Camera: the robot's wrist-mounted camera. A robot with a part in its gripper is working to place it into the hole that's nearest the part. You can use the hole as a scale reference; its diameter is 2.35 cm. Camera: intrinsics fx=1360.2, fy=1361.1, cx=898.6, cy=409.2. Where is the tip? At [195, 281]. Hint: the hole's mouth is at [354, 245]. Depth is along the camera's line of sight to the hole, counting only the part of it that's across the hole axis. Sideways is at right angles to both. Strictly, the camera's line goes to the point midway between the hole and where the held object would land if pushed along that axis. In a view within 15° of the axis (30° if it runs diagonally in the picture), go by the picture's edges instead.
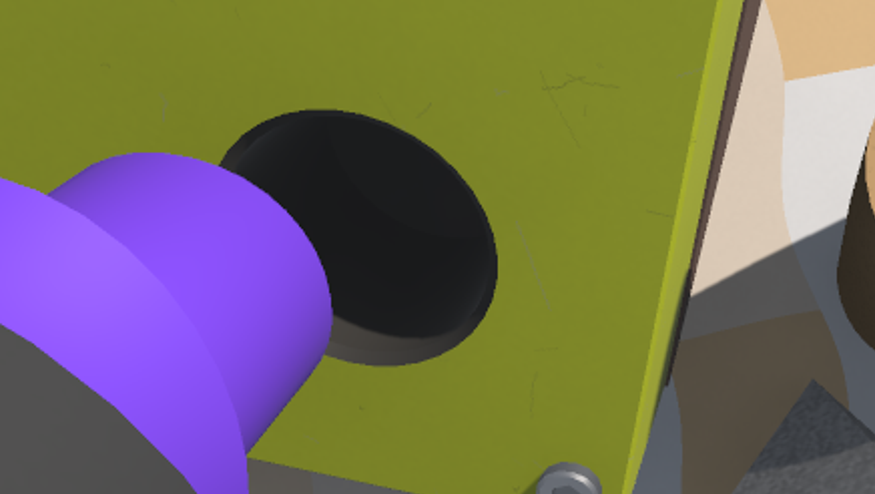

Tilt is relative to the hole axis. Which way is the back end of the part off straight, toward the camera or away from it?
Toward the camera, by 2°.

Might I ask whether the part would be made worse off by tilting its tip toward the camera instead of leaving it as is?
No

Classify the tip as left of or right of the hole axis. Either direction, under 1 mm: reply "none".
Left
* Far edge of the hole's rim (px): [284, 323]
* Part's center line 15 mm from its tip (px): [97, 371]
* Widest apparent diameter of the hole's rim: 282 px
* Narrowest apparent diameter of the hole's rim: 217 px
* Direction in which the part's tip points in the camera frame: [0.02, -0.51, 0.86]
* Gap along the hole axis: 13 mm
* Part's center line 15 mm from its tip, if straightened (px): [100, 379]
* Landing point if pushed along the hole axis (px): [258, 215]
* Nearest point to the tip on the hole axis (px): [300, 313]
